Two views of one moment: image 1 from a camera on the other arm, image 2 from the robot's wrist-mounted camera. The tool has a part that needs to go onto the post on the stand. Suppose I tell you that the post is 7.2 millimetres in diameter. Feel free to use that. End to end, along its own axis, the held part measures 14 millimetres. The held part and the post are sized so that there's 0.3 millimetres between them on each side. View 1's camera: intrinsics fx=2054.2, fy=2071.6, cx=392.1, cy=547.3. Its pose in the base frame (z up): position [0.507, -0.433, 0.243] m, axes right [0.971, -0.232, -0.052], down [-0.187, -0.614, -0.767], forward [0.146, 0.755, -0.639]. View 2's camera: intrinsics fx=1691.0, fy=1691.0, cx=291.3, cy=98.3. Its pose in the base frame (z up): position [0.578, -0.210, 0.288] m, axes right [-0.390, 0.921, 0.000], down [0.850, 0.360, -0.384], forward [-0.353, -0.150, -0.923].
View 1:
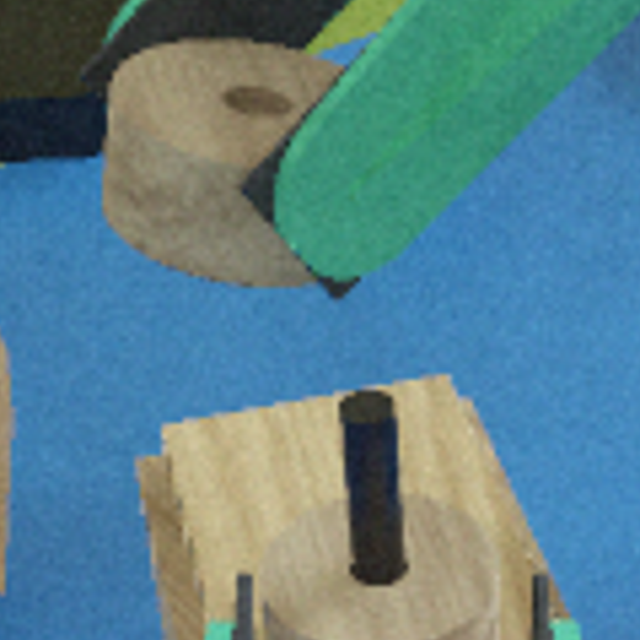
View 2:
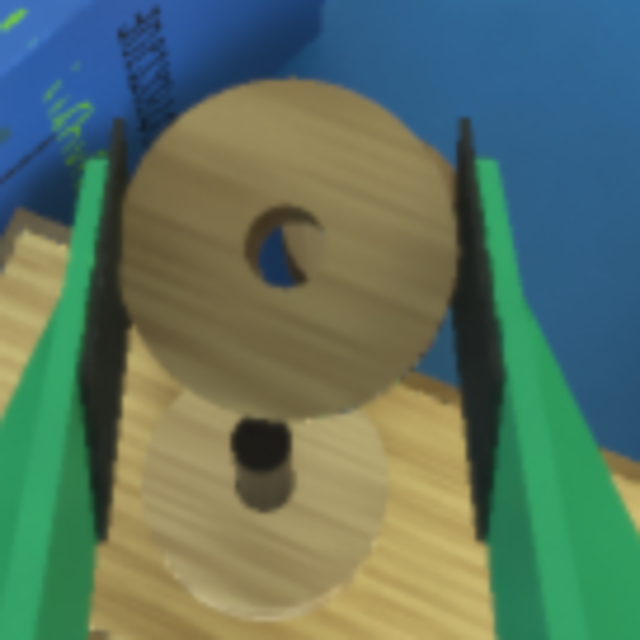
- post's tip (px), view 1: x=367, y=406
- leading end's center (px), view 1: x=242, y=217
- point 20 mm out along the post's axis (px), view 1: x=357, y=267
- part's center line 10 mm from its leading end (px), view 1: x=252, y=136
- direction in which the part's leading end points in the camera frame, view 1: [-0.16, 0.79, 0.58]
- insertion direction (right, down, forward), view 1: [0.05, 0.77, 0.64]
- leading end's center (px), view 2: x=297, y=260
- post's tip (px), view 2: x=261, y=441
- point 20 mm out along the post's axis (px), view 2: x=258, y=404
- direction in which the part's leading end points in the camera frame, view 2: [0.08, 0.18, 0.98]
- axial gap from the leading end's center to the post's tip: 30.0 mm
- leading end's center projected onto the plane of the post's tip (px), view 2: x=296, y=335
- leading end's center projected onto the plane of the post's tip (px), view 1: x=266, y=430
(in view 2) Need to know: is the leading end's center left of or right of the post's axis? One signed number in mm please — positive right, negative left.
4.0
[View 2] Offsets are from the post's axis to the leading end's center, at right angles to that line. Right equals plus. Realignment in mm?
-4.0 mm
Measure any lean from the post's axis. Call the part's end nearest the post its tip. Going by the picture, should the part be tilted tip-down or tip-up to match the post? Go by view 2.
tip-down
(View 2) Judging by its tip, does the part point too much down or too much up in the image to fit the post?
up
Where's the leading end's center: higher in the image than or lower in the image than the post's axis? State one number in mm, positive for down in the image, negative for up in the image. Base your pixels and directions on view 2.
-12.5
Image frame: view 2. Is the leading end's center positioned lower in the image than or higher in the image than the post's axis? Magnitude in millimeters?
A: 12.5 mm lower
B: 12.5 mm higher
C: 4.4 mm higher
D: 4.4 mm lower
B
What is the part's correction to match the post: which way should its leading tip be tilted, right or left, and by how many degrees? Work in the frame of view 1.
Right, 13 degrees
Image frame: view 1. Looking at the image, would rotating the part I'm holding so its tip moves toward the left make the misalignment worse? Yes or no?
Yes
